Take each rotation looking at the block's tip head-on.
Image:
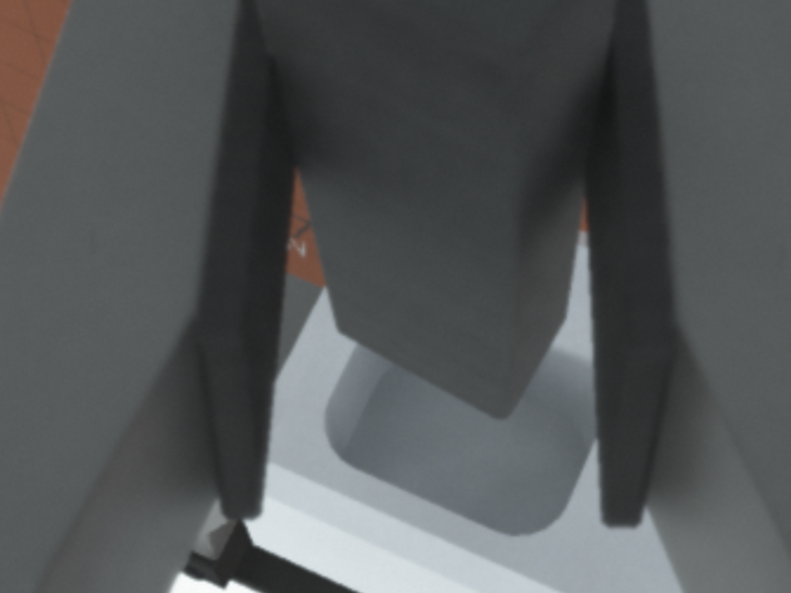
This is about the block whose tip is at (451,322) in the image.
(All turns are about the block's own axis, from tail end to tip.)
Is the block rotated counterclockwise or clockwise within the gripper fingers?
Counterclockwise
